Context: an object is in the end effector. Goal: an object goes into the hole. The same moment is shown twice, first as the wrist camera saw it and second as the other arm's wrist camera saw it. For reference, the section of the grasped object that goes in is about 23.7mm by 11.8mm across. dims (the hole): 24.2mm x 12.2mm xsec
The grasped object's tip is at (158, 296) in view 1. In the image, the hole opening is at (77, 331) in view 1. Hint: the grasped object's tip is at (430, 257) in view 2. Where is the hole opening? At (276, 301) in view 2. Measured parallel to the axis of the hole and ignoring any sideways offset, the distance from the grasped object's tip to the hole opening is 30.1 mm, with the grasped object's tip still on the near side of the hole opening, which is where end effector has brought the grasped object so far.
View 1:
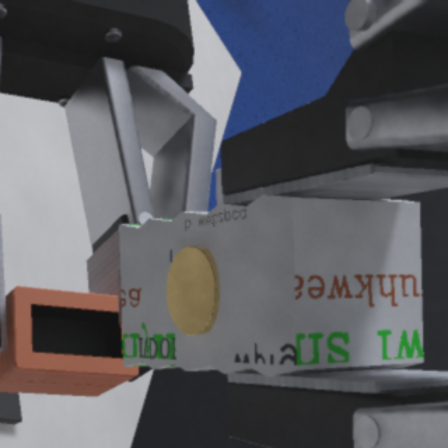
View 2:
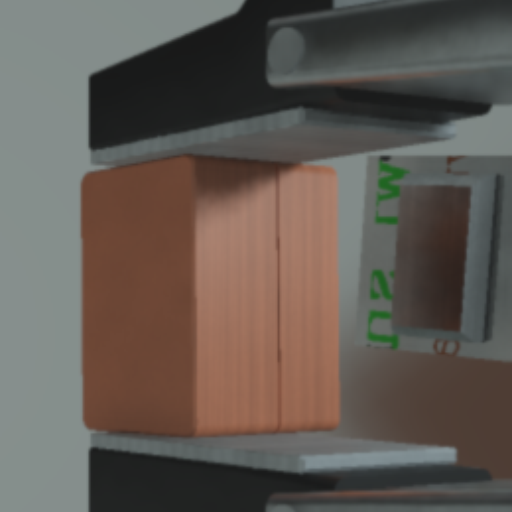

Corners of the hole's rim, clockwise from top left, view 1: (30, 303), (120, 312), (123, 358), (32, 352)
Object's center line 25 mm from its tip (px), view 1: (224, 292)
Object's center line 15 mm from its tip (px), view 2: (471, 255)
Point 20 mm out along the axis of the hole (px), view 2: (381, 302)
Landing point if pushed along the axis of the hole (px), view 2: (276, 250)
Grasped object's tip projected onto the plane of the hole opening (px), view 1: (101, 333)
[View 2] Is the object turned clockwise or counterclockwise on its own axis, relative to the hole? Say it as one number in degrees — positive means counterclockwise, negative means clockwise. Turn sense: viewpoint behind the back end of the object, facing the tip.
7
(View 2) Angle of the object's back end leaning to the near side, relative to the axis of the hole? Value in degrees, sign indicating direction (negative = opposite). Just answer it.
-16
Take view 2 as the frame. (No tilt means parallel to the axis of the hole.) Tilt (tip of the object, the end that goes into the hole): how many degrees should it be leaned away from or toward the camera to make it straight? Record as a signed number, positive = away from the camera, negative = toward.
16°
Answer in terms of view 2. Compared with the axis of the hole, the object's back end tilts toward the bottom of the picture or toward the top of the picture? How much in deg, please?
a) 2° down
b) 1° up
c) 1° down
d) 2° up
d
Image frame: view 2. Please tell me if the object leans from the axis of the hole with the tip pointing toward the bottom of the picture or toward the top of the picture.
Down
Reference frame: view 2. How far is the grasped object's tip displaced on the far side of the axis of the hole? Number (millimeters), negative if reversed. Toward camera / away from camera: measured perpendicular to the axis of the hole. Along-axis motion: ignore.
0.5
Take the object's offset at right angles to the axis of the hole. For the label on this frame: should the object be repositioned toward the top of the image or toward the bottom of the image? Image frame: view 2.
Bottom
